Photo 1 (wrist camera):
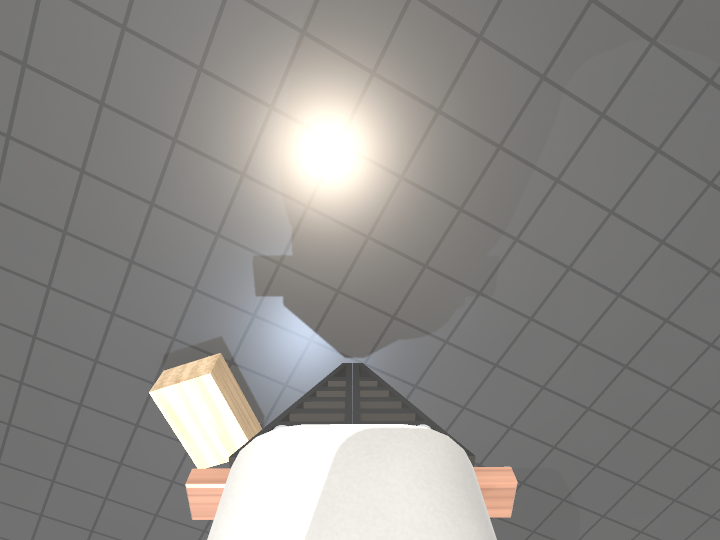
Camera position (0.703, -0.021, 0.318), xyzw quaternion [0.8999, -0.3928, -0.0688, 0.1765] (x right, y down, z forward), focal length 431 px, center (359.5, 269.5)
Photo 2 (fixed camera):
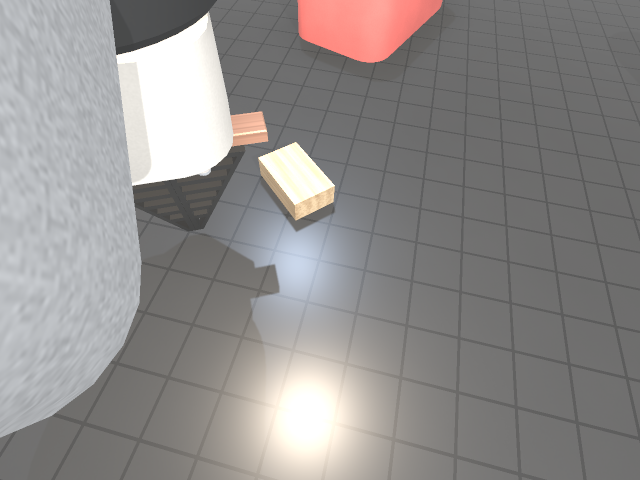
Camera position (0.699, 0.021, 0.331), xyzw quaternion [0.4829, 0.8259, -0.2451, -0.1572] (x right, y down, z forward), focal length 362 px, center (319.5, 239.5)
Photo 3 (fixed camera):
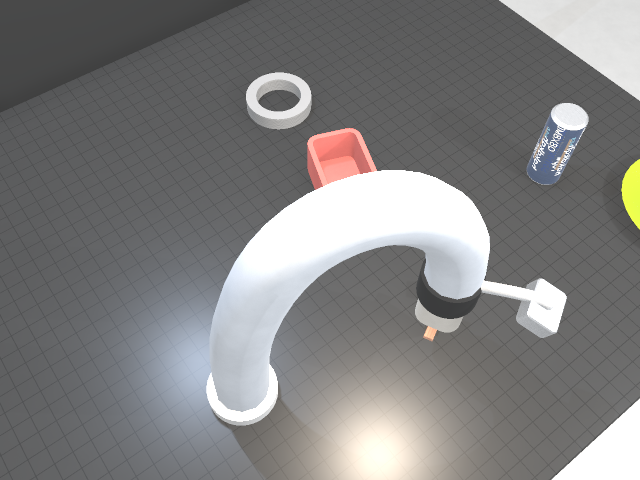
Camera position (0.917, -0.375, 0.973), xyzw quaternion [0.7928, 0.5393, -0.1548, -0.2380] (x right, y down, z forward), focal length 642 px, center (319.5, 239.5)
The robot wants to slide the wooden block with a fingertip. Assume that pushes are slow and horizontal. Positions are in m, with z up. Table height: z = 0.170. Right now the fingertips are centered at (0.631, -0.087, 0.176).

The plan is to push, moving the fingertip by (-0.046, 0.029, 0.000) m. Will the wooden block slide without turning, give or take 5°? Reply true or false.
false

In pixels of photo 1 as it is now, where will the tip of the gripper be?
(220, 398)
